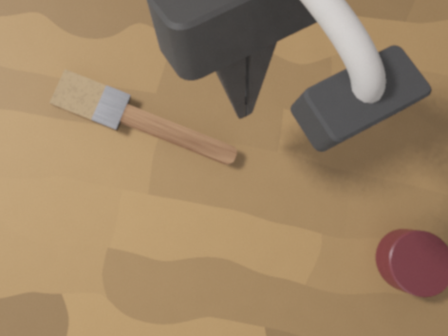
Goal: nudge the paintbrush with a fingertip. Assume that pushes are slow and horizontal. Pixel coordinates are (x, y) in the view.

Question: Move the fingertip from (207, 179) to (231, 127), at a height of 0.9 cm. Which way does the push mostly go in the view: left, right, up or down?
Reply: up

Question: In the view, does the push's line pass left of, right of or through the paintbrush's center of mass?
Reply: Right of it

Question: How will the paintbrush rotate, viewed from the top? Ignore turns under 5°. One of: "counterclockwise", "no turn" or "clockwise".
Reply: counterclockwise
